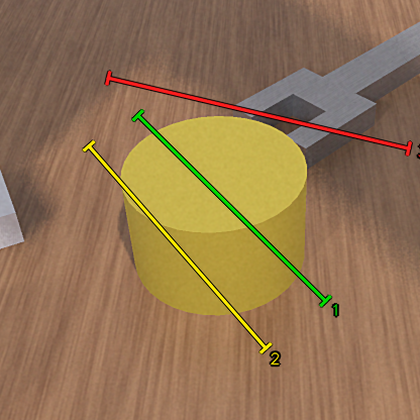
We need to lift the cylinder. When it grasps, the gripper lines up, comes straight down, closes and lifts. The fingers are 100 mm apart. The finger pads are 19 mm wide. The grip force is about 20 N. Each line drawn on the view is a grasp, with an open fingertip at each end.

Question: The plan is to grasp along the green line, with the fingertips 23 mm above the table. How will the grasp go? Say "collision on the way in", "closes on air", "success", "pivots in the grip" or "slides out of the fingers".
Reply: success
